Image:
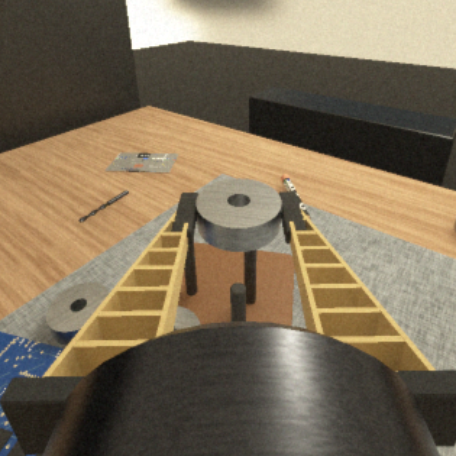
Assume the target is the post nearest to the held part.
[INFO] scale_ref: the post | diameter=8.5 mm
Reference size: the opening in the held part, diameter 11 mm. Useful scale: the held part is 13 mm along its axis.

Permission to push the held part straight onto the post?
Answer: Yes. It's lined up and straight, so slide it straight on.

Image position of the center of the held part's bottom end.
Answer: [238, 222]

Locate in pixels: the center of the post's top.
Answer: [238, 287]

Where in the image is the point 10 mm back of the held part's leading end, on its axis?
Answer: [238, 206]

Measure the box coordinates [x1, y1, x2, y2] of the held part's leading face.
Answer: [197, 199, 280, 252]

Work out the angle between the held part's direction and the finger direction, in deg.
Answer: 90

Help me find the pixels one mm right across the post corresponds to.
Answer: 1.8

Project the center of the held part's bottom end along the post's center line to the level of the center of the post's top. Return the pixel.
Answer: [239, 286]

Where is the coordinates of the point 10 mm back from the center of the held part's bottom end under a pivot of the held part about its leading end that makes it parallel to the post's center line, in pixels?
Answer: [238, 205]
